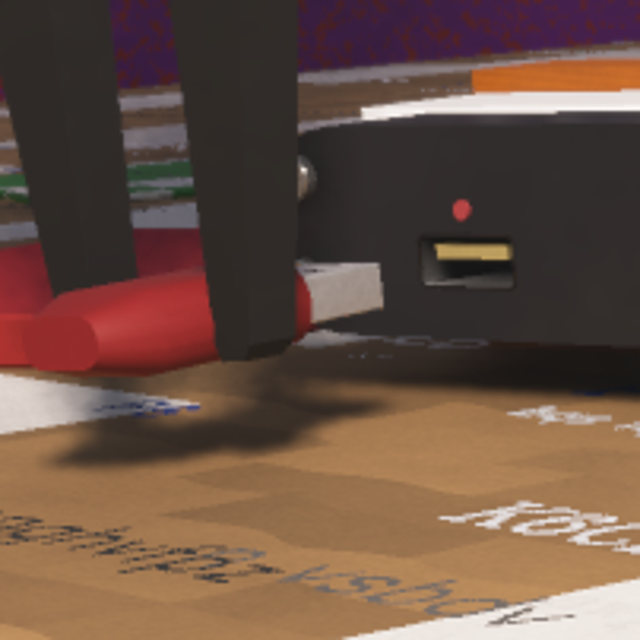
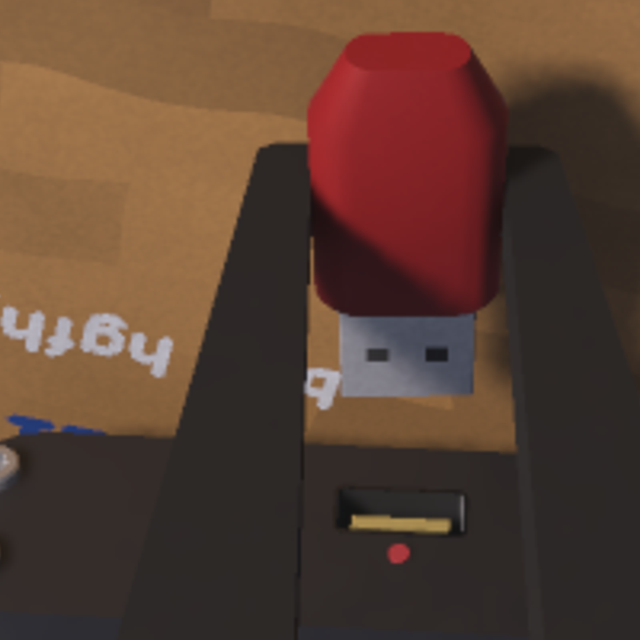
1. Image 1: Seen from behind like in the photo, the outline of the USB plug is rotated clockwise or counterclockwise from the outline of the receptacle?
counterclockwise
